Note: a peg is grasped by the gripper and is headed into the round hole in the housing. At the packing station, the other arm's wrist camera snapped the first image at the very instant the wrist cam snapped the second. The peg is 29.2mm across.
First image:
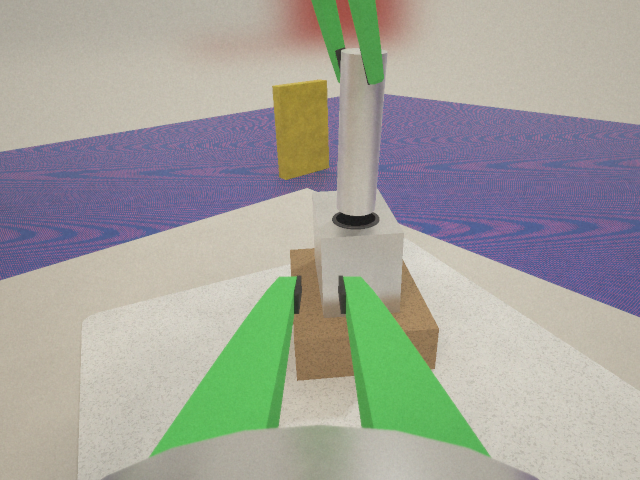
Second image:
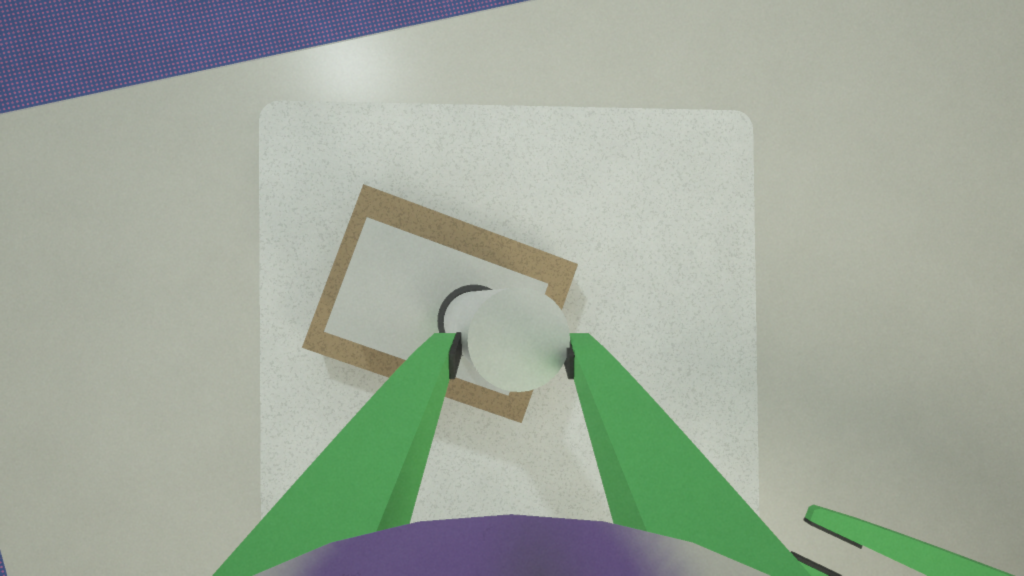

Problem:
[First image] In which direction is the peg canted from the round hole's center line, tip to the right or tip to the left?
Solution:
Left

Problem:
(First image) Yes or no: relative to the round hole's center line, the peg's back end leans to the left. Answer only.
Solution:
No

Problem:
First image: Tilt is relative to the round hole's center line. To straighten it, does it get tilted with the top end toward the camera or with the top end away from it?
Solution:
Top away
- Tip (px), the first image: [355, 206]
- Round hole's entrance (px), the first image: [355, 217]
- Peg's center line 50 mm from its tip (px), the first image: [359, 142]
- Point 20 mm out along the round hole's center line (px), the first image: [355, 193]
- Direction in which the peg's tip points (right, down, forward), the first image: [-0.01, 0.86, 0.52]
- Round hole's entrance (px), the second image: [474, 320]
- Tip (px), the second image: [474, 321]
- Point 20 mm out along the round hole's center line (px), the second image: [474, 323]
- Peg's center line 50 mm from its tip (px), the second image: [489, 327]
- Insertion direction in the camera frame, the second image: [-0.09, 0.01, 1.00]
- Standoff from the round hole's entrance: 9 mm
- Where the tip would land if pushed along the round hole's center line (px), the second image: [474, 321]
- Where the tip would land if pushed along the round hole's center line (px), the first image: [355, 217]

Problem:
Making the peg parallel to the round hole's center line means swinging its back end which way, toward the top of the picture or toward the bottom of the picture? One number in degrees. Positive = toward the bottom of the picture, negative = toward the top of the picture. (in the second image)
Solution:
0.1

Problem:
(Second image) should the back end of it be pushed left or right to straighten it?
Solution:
left

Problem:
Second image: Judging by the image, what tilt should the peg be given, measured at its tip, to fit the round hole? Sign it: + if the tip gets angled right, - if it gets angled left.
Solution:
5.4°
